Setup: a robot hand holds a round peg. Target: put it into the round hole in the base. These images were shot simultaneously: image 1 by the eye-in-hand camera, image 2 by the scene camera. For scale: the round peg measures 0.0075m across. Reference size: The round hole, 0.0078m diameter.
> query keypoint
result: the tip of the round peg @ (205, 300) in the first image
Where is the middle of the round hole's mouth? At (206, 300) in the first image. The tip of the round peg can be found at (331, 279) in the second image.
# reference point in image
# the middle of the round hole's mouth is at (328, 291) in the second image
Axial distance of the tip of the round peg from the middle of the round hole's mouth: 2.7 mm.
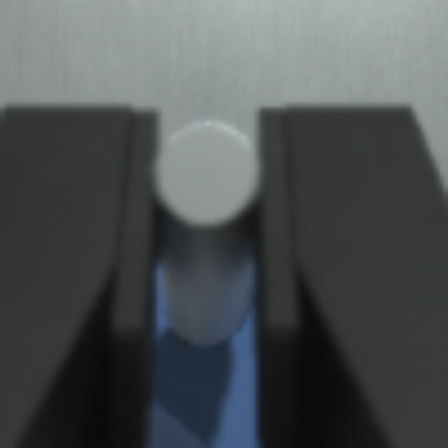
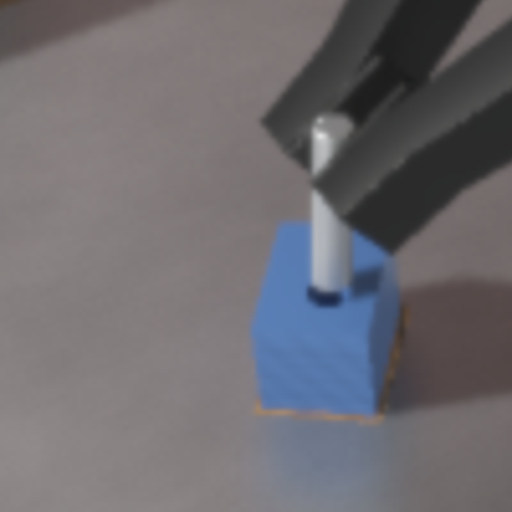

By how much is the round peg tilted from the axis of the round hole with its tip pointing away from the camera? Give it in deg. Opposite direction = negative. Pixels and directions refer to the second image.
-2
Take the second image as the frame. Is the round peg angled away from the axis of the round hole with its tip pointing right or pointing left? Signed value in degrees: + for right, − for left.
-6
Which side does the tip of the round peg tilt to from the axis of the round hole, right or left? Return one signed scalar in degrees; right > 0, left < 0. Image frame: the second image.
-6
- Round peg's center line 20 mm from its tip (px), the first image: (206, 239)
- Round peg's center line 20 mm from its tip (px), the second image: (333, 197)
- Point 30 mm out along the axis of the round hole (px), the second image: (315, 174)
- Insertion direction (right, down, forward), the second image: [0.07, 0.79, 0.60]
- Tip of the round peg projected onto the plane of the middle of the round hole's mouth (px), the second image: (333, 290)
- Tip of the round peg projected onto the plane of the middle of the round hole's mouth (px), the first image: (205, 310)
